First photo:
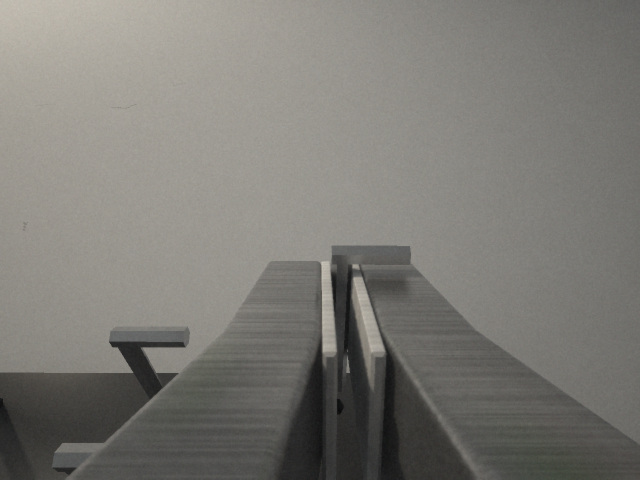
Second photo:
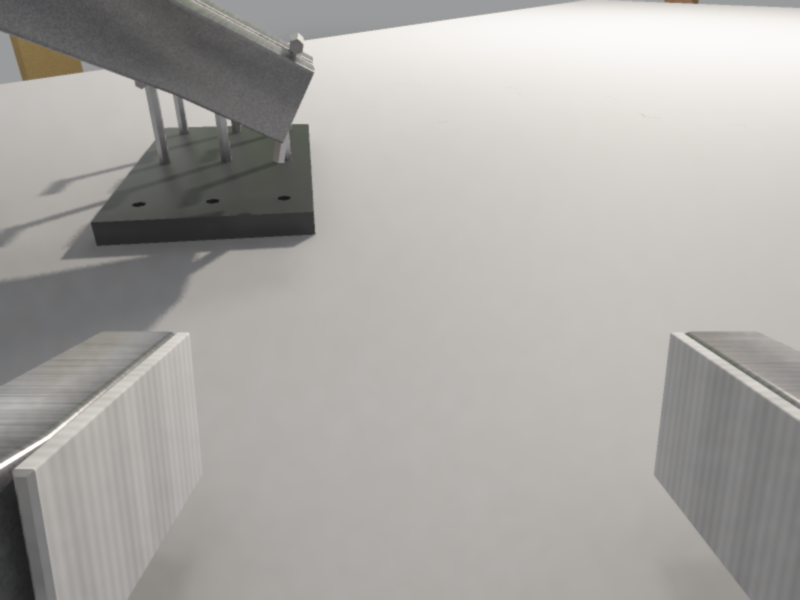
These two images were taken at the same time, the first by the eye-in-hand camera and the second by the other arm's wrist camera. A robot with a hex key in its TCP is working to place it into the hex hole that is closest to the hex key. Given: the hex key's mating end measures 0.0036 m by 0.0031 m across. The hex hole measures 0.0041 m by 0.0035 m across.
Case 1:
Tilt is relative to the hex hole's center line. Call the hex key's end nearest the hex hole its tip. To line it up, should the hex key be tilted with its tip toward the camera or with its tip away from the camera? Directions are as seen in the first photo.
Tilt it 14° with its tip away from the camera.
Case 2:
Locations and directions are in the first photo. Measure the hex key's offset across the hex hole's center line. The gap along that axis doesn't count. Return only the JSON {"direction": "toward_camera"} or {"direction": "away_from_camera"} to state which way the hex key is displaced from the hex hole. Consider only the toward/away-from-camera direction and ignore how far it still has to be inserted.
{"direction": "toward_camera"}
